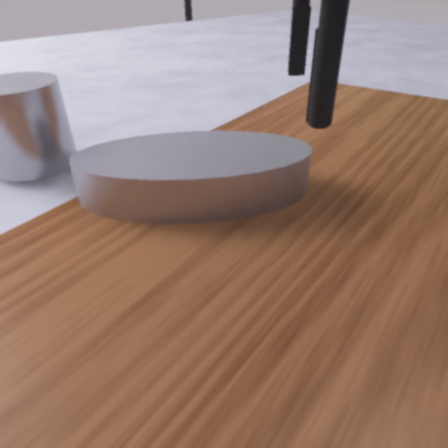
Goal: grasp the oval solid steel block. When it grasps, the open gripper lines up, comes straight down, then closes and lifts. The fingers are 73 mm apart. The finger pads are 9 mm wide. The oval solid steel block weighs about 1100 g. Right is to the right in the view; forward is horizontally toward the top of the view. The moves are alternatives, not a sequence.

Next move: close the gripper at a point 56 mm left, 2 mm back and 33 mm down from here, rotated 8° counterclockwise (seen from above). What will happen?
It's held firmly, and lifts cleanly.

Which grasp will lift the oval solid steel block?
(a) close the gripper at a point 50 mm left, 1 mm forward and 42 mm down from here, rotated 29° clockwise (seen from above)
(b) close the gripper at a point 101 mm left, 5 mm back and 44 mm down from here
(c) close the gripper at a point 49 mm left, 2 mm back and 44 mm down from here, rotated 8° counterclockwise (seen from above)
(c)

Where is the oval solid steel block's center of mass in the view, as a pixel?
(193, 173)
